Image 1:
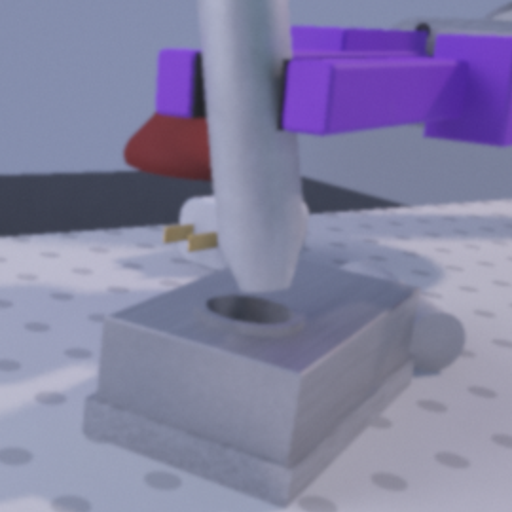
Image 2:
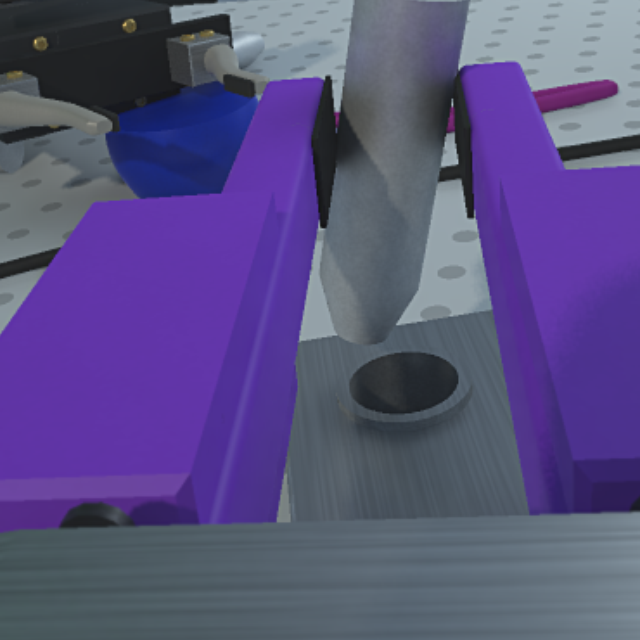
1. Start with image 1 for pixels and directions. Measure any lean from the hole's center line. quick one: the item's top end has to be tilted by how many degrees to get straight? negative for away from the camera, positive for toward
+8°
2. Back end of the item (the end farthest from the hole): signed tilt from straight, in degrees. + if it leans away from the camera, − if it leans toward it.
8°
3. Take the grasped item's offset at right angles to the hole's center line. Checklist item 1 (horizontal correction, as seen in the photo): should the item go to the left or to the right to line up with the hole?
Left
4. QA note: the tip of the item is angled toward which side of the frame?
Right
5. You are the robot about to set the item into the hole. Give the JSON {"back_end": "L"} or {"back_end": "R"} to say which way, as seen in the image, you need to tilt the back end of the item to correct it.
{"back_end": "R"}
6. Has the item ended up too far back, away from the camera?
No
